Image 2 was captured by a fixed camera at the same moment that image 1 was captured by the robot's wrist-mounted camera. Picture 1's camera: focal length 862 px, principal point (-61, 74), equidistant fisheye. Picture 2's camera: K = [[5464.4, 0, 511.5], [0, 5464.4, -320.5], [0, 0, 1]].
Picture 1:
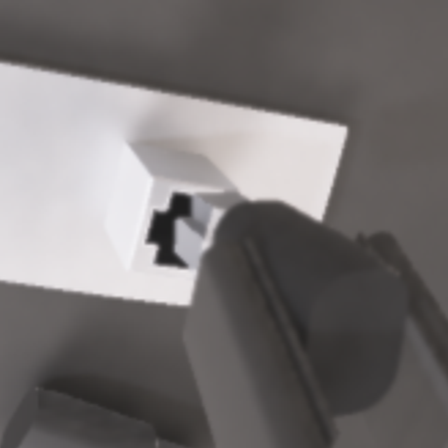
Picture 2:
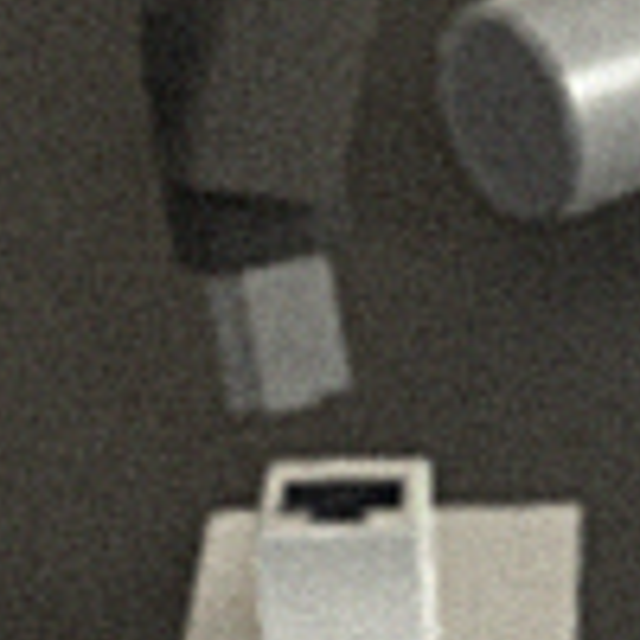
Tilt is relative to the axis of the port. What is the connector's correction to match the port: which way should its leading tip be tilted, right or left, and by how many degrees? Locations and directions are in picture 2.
Left, 6 degrees
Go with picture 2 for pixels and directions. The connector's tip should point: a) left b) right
a
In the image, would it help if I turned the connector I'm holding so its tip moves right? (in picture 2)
No
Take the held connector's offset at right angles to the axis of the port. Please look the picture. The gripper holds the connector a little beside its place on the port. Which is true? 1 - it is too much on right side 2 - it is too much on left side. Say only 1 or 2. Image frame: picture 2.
2
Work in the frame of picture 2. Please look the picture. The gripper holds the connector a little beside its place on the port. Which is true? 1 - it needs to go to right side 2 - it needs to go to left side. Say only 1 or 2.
1
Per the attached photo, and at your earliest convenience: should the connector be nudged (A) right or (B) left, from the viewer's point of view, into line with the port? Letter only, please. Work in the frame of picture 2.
A
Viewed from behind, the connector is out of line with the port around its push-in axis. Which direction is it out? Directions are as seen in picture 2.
Counterclockwise
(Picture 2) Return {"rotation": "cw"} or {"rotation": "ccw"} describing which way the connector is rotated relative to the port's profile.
{"rotation": "ccw"}
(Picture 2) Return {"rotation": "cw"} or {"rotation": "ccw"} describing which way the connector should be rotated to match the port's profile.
{"rotation": "cw"}
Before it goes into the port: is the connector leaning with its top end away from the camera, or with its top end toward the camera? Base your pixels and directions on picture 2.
away
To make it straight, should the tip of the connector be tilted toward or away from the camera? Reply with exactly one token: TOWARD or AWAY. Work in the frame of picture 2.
AWAY
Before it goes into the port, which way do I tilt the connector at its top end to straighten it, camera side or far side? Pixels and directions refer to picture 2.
Camera side
